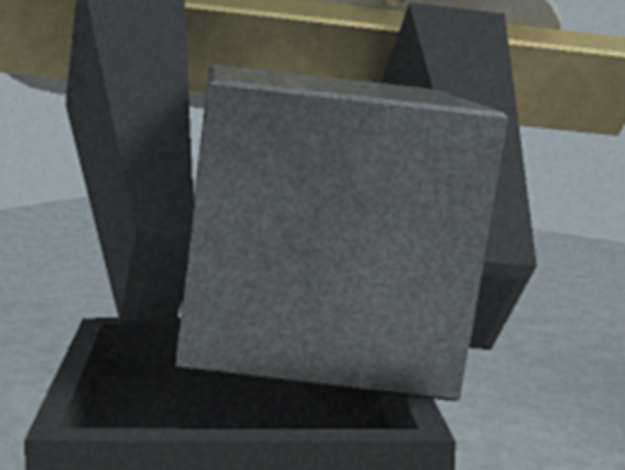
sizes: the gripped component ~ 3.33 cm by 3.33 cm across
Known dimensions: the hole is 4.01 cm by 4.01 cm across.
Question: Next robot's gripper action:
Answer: Tilt the gripped component's rear end 8 degrees left, pivoting on its leading end. Move the gripped component 9 mm left and 4 mm towards the camera. Then push it straight in.
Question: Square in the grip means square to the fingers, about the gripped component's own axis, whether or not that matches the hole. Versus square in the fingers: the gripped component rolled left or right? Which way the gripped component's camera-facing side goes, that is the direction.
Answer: left
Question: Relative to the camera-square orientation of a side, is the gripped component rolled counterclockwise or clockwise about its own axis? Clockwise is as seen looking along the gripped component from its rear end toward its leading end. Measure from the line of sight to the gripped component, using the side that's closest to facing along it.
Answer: counterclockwise
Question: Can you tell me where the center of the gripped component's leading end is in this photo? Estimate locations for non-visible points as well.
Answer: (304, 342)
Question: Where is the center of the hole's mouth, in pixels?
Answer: (235, 368)
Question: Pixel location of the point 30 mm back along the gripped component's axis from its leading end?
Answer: (335, 118)
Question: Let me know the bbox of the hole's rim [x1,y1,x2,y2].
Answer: [58, 322, 419, 429]
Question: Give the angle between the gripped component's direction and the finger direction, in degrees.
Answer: 59 degrees
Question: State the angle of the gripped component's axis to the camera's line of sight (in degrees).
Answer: 73 degrees
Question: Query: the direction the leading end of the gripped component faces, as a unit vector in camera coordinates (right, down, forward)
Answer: [-0.11, 0.98, 0.18]
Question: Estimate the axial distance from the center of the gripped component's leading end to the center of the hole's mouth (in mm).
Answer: 2 mm
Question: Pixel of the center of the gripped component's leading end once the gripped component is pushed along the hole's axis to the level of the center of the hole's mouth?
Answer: (304, 359)
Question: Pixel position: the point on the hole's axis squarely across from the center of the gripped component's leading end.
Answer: (235, 351)
